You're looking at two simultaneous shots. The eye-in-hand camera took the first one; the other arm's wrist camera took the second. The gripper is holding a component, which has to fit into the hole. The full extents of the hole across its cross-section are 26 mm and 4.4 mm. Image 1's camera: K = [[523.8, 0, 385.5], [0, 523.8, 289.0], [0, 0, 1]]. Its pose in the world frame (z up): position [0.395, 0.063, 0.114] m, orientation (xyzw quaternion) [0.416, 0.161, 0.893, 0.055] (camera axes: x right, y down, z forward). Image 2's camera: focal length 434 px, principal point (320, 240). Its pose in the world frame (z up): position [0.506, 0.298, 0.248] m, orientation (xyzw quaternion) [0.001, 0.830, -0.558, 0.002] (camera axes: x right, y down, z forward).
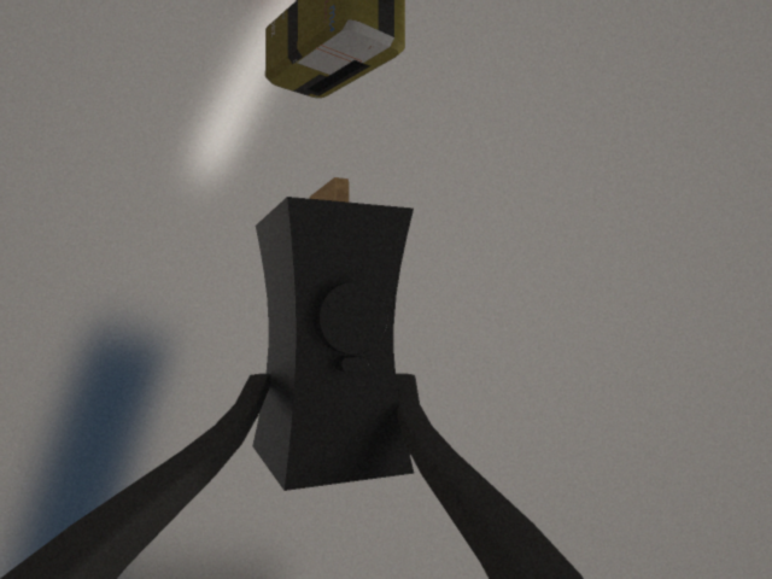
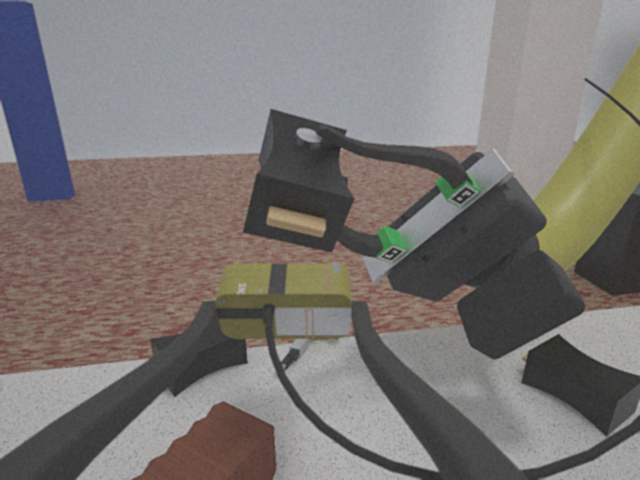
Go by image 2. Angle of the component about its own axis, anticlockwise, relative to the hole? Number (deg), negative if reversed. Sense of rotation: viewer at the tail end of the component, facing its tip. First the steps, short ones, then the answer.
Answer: Across its tip, its midline runs from (268, 221) to (322, 234)
Matched to the hole, that would run from (268, 227) to (324, 227)
So it's rolled about 17° anticlockwise
Answer: 17

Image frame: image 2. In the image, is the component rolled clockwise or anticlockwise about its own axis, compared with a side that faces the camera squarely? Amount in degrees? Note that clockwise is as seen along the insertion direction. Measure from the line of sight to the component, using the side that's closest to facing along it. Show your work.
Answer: Across its tip, its midline runs from (268, 221) to (322, 234)
Square to the camera, that would run from (268, 225) to (323, 229)
So it's rolled about 12° anticlockwise
Answer: 12 deg anticlockwise

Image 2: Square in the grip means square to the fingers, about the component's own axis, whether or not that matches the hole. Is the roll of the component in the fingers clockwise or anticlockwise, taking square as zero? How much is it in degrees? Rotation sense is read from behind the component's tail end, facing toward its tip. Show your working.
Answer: Across its tip, its midline runs from (268, 221) to (322, 234)
Square in the fingers, that would run from (273, 213) to (317, 241)
So it's rolled about 22° clockwise
Answer: 22 deg clockwise

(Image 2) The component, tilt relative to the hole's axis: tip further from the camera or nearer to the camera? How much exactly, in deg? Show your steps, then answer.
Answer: Tip at (296, 227)
50 mm back along its center line: (300, 168)
If it were straight, that would be at (300, 168)
The difference has a component of 0.0 px further from the camera
At about 1.67 px/mm, that's 0.0 / 1.67 = 0.0 mm
Its tail end leans asin(0.0 / 50) = 0° that way
Answer: 0 deg

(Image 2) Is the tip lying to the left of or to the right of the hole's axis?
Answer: Right

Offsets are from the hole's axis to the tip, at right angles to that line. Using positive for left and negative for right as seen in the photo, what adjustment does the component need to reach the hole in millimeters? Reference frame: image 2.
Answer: +7.3 mm

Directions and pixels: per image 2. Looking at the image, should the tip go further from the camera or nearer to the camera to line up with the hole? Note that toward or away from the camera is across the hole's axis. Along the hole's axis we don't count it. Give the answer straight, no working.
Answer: Nearer

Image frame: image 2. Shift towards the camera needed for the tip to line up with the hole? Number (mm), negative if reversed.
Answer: 6.0
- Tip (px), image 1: (327, 188)
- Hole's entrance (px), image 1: (335, 79)
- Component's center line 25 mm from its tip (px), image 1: (327, 276)
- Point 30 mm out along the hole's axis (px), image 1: (334, 177)
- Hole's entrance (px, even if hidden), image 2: (273, 274)
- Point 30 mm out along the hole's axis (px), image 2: (279, 223)
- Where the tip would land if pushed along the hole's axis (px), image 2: (292, 287)
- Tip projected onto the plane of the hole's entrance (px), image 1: (328, 64)
